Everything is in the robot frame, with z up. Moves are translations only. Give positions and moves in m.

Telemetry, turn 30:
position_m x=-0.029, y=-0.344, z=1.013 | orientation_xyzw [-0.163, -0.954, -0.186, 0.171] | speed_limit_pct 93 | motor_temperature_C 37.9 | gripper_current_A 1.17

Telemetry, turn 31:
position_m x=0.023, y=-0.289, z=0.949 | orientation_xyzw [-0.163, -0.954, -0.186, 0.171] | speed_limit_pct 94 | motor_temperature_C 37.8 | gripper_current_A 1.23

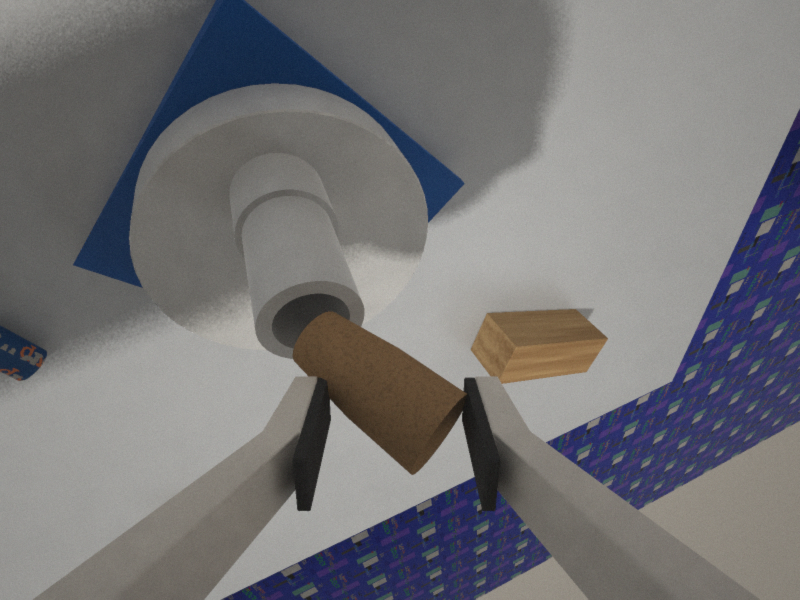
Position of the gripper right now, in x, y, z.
x=0.023, y=-0.289, z=0.949
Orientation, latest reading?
[-0.163, -0.954, -0.186, 0.171]
